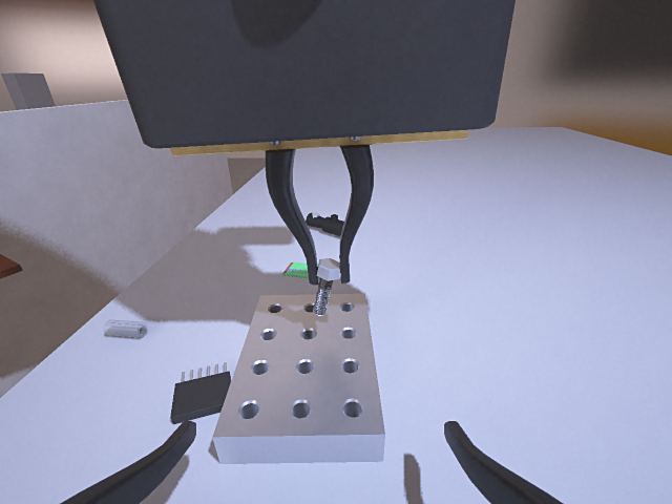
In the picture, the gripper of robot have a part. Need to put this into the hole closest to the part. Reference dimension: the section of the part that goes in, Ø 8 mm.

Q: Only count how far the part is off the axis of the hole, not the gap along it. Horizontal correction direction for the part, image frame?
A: left

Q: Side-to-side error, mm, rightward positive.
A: 7.5 mm

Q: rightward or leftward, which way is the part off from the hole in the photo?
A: rightward

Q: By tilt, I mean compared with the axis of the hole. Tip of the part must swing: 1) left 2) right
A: 2

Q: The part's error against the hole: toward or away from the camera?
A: Toward
